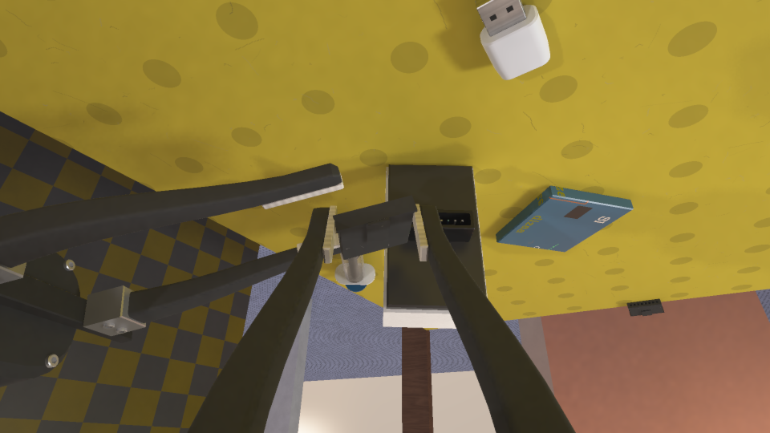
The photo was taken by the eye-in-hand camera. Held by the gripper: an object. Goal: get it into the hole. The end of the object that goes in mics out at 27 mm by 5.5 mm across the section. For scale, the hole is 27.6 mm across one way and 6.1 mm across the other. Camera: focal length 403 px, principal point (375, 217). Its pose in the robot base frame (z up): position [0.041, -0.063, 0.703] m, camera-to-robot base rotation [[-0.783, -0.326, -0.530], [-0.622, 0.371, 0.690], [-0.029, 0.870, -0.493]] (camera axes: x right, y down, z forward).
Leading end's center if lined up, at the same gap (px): (439, 214)
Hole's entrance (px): (438, 218)
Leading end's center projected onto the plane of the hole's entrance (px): (374, 249)
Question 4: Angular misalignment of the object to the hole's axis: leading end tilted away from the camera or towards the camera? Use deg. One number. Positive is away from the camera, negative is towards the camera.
+3
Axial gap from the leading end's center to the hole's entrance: 4.0 mm
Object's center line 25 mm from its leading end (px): (375, 218)
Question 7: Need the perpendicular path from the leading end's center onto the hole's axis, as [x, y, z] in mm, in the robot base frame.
[-21.2, -17.2, -15.4]
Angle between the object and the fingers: 57°
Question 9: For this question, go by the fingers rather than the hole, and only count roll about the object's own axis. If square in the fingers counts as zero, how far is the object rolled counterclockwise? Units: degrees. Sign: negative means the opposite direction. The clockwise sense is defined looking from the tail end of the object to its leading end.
+16
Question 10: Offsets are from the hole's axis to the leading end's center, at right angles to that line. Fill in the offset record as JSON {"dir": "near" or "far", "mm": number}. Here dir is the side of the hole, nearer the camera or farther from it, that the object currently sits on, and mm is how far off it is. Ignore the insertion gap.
{"dir": "near", "mm": 18.6}
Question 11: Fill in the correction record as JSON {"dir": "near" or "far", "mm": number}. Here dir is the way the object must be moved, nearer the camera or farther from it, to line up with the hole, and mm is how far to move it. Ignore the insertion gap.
{"dir": "far", "mm": 18.6}
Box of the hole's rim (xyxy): [406, 211, 471, 225]
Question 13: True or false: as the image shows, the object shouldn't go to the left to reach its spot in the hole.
True
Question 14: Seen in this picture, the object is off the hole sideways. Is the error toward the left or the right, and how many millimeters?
Toward the left, 25.2 mm
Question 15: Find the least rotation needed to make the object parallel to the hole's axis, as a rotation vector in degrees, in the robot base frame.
[2, 2, 2]
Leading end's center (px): (374, 245)
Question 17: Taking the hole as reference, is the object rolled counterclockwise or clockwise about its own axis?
Counterclockwise
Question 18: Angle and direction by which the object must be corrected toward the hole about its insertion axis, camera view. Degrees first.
18° clockwise
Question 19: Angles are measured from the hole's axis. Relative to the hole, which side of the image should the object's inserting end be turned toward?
Right
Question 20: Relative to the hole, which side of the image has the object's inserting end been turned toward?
Left
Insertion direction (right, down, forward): [0.01, 0.49, 0.87]
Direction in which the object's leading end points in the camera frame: [-0.02, 0.45, 0.90]
